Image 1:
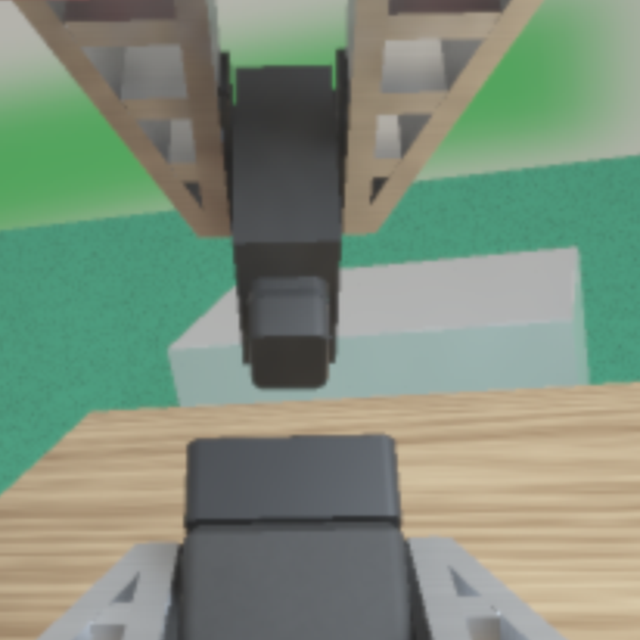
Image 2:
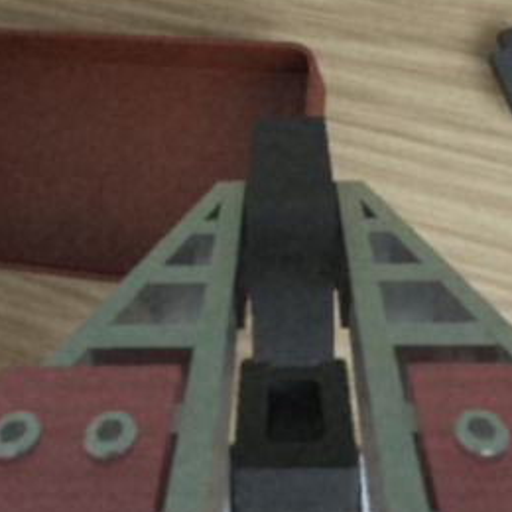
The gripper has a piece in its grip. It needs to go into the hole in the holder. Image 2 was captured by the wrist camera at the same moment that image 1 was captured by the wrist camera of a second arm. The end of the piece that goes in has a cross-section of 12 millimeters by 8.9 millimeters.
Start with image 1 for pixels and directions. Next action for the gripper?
It's lined up and straight, so slide it straight in.
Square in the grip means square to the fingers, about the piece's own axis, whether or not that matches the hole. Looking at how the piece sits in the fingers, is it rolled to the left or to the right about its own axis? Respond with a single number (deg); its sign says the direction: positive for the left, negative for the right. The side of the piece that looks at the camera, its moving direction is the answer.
0
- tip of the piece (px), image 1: (289, 364)
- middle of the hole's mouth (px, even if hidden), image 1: (292, 486)
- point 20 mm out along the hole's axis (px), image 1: (288, 325)
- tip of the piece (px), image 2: (293, 338)
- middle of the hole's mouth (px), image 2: (294, 407)
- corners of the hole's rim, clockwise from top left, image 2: (267, 378), (320, 377), (324, 440), (265, 441)
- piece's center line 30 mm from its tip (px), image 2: (290, 177)
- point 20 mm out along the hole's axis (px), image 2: (292, 313)
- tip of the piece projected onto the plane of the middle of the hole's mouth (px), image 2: (294, 407)
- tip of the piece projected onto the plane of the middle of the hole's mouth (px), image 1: (292, 486)
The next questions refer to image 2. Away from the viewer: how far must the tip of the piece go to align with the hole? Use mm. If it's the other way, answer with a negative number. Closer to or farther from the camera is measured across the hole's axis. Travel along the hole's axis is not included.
0
